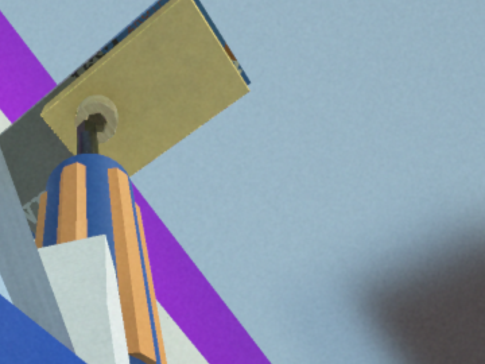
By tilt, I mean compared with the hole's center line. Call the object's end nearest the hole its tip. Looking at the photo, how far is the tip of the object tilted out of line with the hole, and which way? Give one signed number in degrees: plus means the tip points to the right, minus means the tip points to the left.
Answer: -5°

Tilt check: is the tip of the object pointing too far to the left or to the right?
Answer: left

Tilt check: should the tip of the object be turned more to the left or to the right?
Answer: right

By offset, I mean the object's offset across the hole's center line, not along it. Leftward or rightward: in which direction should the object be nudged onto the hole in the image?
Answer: Rightward

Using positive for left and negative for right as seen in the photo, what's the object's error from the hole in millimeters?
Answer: +2.7 mm

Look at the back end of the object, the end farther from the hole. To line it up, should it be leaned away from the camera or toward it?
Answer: Toward it

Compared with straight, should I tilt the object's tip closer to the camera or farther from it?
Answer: Farther from the camera.

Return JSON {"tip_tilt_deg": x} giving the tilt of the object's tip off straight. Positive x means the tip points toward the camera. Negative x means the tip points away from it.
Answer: {"tip_tilt_deg": 4}
